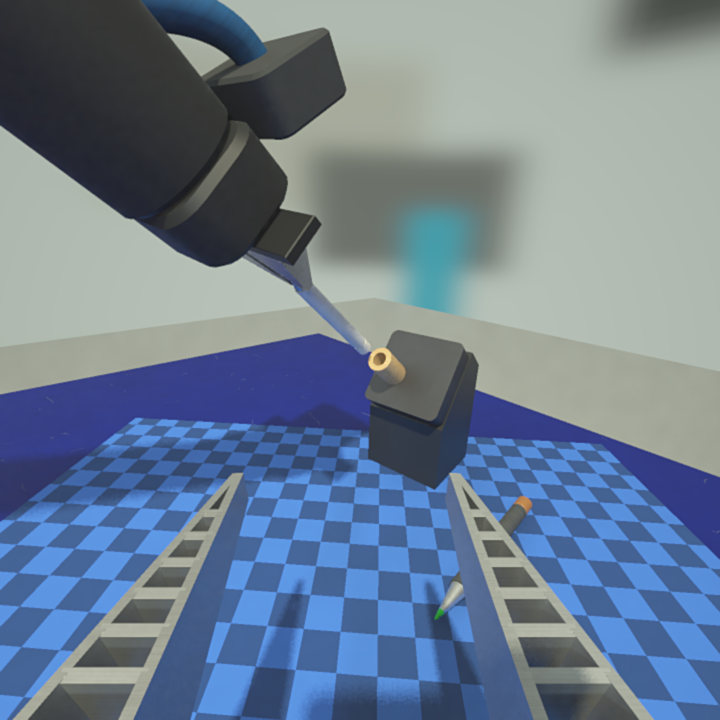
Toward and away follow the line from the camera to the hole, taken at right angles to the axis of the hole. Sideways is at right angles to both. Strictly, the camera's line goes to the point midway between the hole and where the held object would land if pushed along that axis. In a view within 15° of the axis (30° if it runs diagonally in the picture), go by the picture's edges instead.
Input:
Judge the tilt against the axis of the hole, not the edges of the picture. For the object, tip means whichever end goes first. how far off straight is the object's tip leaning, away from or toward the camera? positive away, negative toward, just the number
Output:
+2.1°
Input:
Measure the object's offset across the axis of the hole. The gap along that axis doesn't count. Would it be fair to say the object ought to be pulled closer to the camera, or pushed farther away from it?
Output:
pulled
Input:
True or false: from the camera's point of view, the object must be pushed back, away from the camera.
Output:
False
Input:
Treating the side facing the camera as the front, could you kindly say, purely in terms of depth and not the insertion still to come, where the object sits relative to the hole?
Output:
Behind it
